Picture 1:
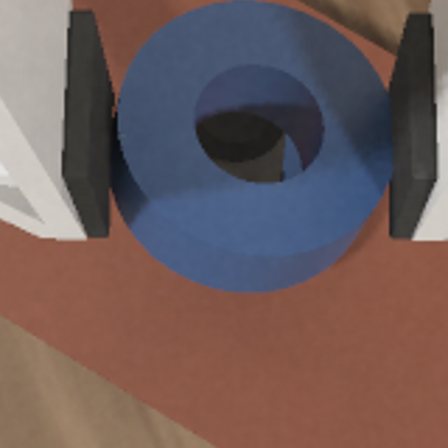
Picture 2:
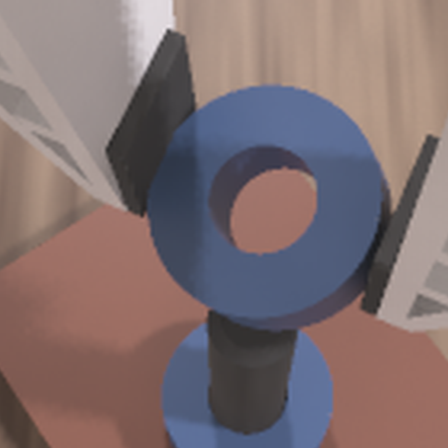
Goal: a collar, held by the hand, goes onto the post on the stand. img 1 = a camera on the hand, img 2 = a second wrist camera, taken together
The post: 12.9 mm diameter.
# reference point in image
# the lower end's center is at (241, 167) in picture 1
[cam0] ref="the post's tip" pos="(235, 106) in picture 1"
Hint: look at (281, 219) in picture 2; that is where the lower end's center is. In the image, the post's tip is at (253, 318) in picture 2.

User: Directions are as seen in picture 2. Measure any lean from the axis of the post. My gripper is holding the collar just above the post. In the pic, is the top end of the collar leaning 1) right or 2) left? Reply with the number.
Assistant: 2
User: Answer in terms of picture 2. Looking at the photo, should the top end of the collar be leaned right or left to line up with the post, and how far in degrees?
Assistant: Right, 14°
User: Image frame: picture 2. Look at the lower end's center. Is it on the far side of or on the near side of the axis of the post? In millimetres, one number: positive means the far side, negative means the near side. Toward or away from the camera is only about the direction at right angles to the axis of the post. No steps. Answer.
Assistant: 9.9
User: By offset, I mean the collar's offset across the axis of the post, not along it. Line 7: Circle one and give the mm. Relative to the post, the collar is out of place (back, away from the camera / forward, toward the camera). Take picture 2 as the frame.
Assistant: Back, away from the camera, 9.9 mm
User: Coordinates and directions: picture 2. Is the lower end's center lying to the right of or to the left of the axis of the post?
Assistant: Right
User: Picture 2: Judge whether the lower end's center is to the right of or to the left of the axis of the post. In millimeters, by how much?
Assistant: Right, 2.5 mm
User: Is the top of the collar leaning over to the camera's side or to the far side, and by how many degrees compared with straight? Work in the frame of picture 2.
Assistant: To the camera's side, 10 degrees.
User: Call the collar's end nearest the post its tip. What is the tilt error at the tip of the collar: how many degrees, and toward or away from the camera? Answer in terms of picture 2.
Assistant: 10° away from the camera
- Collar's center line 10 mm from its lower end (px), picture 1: (257, 127)
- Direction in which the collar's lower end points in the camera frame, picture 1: [-0.19, 0.43, 0.88]
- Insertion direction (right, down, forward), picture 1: [-0.01, 0.21, 0.98]
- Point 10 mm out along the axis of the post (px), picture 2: (255, 295)
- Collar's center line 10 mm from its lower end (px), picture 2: (264, 200)
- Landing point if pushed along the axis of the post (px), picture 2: (277, 252)
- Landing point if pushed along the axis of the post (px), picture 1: (241, 189)
